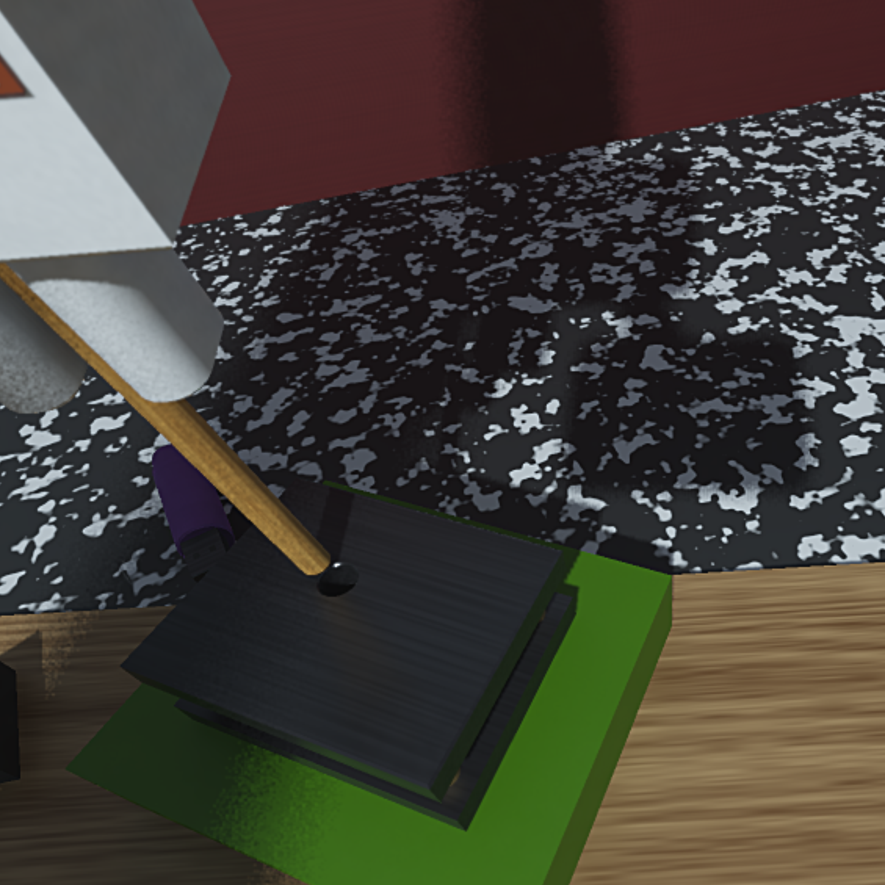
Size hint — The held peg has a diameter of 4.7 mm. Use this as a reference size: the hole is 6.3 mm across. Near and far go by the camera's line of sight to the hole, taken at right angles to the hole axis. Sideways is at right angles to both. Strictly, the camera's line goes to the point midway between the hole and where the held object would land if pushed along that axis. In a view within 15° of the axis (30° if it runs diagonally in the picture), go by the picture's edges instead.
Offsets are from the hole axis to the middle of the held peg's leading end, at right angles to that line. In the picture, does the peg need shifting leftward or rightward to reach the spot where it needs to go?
It needs shifting rightward.

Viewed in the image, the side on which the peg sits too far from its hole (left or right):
Left

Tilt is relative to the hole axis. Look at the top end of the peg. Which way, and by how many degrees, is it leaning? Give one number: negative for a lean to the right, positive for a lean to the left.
+6.4°

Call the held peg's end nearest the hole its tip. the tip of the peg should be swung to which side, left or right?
left

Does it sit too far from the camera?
Yes.

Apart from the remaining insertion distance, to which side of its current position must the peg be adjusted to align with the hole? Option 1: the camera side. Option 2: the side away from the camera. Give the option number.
1

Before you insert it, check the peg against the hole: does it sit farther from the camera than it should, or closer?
Farther
